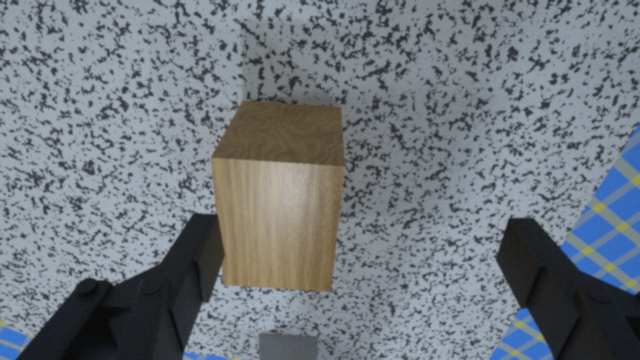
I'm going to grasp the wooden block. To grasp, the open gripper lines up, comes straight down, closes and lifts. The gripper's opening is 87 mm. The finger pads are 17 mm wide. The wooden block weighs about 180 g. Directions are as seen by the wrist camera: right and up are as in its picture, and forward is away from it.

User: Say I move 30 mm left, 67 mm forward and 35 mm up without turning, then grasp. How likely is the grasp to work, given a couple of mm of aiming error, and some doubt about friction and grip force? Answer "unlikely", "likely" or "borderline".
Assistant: likely

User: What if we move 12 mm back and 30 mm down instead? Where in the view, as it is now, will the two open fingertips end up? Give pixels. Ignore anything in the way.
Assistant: (211, 345) and (520, 352)
